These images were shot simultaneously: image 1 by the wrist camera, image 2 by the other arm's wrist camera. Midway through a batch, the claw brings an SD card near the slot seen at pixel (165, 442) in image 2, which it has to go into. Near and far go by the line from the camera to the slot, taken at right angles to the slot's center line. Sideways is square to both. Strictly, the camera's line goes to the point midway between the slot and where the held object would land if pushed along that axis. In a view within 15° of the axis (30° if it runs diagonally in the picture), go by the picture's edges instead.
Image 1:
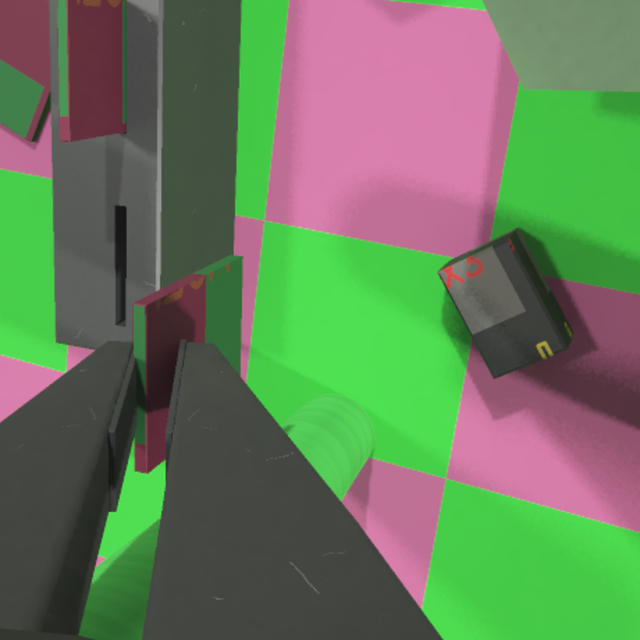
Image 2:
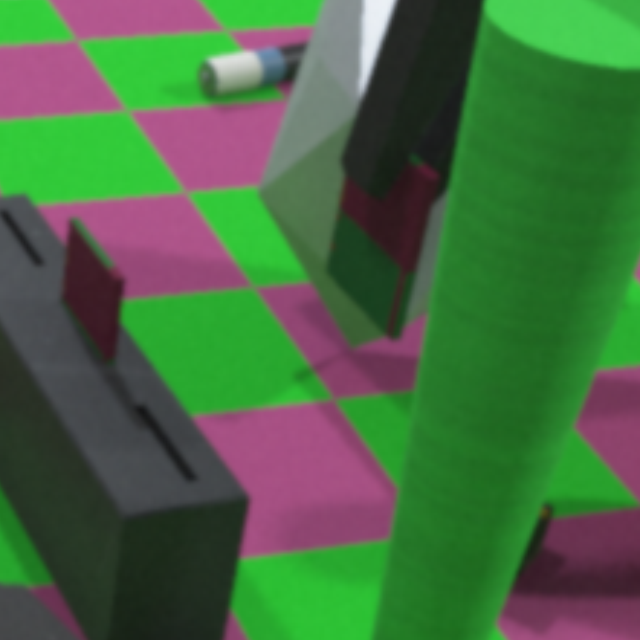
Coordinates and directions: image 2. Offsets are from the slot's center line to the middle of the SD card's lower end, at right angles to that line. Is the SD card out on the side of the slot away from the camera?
Yes
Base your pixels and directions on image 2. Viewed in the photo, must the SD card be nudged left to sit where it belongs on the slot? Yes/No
Yes
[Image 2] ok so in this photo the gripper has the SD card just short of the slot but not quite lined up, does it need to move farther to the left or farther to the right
farther to the left
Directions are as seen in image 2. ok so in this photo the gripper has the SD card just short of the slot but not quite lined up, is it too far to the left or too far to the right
too far to the right
